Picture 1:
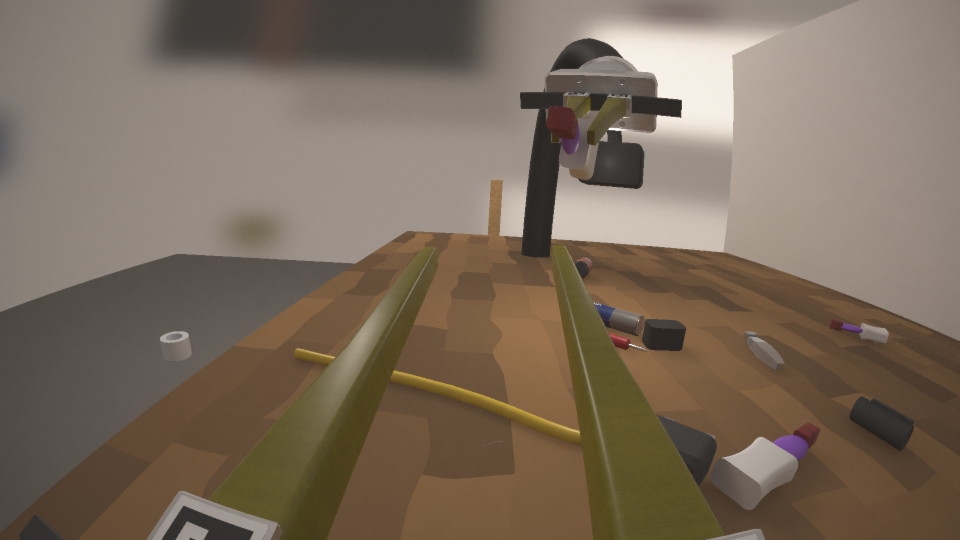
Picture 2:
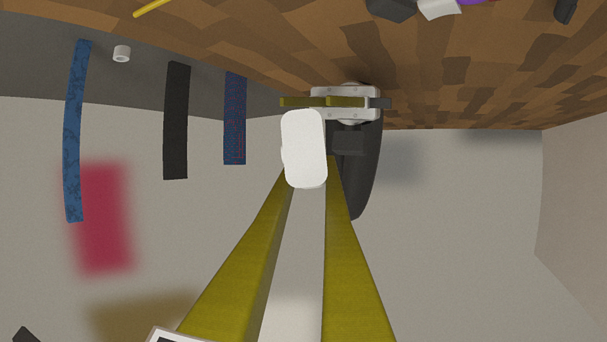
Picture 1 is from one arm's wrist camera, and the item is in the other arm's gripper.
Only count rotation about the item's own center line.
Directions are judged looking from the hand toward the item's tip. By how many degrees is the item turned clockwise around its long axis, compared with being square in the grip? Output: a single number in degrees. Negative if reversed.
-6
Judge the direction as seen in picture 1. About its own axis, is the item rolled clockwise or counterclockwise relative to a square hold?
clockwise
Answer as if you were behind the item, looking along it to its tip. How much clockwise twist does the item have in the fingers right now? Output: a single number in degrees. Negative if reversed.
-6
